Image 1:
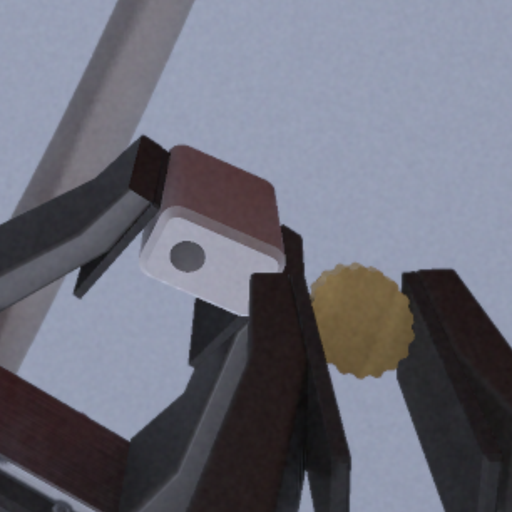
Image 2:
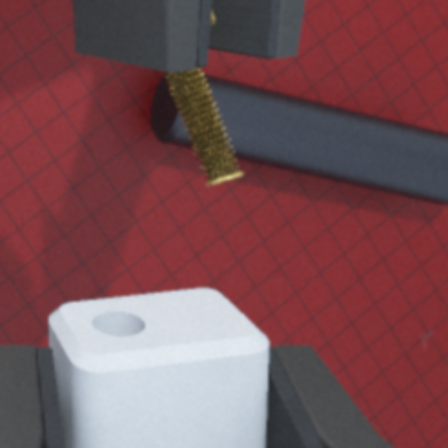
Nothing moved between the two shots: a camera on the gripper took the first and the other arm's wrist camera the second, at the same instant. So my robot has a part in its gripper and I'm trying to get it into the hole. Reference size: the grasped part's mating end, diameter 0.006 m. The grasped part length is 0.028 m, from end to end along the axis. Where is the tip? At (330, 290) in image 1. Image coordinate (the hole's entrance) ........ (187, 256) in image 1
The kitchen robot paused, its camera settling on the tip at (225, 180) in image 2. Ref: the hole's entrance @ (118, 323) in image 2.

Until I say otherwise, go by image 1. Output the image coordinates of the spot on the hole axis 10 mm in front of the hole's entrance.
(185, 290)

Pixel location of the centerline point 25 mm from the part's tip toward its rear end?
(357, 318)

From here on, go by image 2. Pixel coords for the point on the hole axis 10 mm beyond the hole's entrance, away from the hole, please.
(118, 250)

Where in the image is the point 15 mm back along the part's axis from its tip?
(188, 85)

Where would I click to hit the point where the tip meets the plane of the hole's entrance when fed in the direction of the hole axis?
(223, 265)

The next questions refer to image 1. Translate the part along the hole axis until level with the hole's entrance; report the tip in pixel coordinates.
(320, 245)

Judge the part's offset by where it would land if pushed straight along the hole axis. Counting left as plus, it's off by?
-25.0 mm

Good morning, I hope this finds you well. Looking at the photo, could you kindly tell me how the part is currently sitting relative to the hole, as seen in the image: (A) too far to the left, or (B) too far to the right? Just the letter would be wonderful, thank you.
B

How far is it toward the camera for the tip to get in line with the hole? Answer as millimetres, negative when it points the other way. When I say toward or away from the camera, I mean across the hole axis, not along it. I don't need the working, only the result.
-0.9

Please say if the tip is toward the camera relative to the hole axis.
Yes

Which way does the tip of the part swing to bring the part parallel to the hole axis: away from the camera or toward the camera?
Toward

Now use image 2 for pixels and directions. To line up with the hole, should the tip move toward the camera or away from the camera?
Toward
